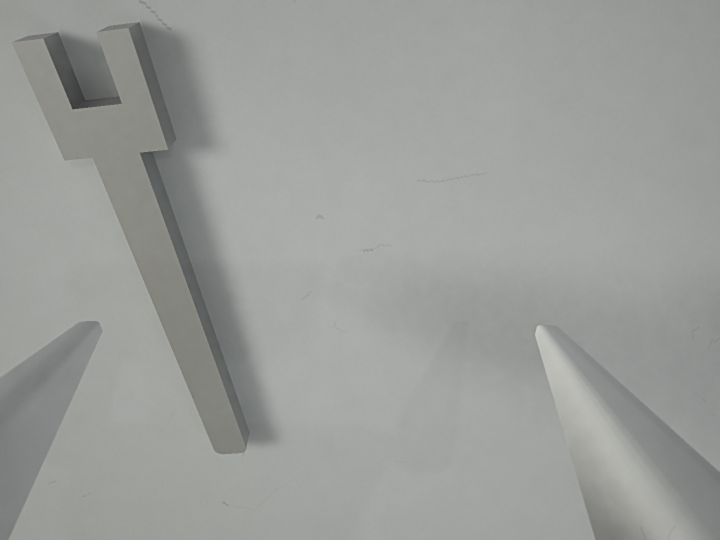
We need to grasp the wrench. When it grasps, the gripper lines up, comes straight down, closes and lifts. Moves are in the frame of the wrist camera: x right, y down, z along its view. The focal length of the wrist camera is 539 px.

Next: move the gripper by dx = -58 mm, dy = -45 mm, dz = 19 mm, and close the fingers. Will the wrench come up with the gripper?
Yes.
